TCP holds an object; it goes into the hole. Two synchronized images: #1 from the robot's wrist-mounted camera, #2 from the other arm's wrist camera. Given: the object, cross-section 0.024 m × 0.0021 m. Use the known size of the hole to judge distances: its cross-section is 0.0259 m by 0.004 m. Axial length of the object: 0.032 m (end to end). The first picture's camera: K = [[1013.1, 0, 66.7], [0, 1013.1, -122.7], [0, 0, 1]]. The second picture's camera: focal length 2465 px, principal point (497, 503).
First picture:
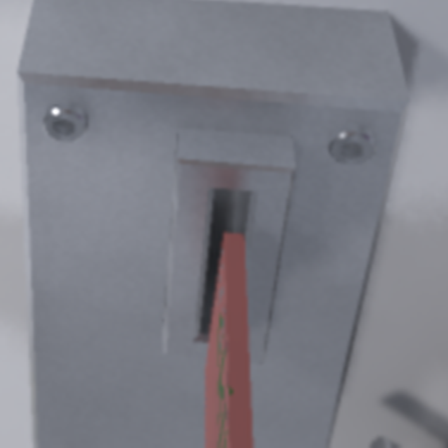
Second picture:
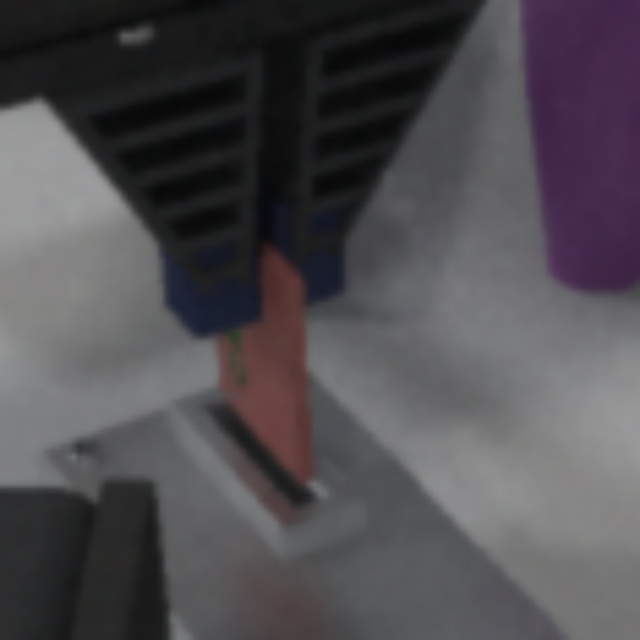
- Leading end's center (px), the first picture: (223, 303)
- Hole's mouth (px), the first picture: (223, 271)
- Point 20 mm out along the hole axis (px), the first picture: (227, 444)
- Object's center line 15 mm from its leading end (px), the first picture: (226, 434)
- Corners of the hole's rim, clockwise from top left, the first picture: (213, 191), (251, 195), (232, 342), (199, 338)
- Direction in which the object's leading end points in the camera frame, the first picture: [0.11, -0.52, 0.85]
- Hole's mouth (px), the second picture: (262, 449)
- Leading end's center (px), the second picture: (266, 436)
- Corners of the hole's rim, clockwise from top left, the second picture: (206, 406), (232, 397), (321, 494), (295, 504)
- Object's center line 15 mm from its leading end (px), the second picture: (259, 344)
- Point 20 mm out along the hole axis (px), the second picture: (253, 328)
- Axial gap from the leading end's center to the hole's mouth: 3.1 mm
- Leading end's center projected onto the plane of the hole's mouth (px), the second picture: (268, 455)
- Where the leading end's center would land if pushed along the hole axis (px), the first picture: (223, 279)
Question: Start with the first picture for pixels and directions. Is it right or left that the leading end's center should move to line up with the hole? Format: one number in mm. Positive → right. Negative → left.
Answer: 0.1
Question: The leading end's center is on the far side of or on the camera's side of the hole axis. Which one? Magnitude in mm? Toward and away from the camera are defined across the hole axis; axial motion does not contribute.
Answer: Far side, 1.4 mm
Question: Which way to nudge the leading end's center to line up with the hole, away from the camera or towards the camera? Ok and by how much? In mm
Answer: Towards, 1.4 mm
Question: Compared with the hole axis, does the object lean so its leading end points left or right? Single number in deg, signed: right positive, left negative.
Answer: 0
